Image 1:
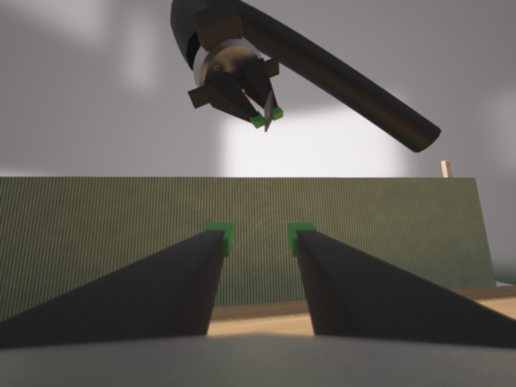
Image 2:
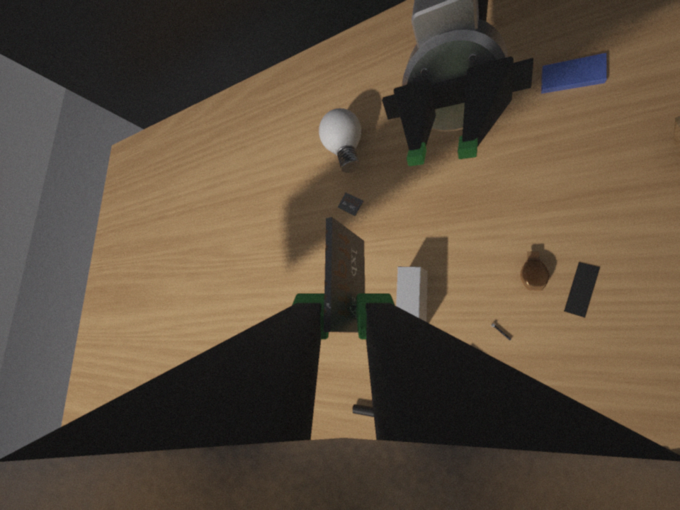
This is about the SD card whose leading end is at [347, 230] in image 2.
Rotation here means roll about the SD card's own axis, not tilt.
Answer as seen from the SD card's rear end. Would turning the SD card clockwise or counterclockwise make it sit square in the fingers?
Clockwise
